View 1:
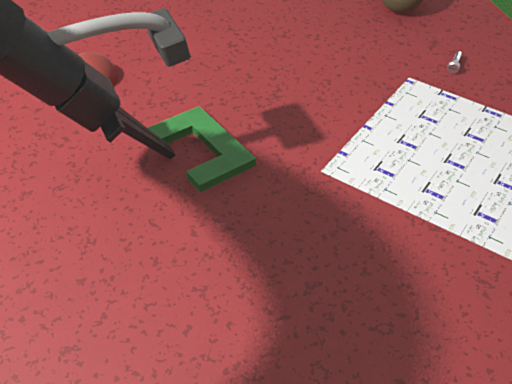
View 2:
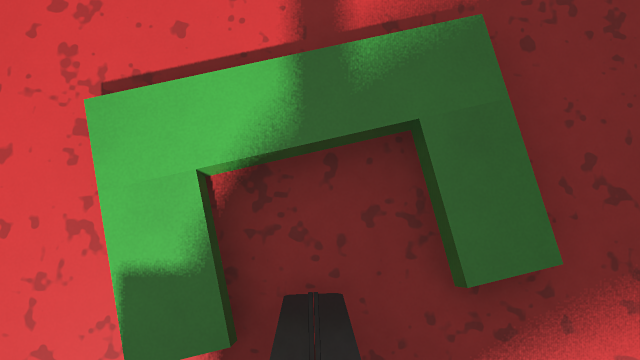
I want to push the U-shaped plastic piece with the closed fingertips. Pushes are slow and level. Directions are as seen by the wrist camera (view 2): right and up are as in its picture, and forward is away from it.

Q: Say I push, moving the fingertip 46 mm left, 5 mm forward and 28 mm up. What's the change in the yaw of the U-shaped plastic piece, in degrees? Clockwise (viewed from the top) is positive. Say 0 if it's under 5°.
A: 25

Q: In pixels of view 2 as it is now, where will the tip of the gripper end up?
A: (141, 191)

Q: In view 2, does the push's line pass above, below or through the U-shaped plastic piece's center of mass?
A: Below it

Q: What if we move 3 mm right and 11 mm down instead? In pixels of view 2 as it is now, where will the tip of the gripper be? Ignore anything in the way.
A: (324, 347)
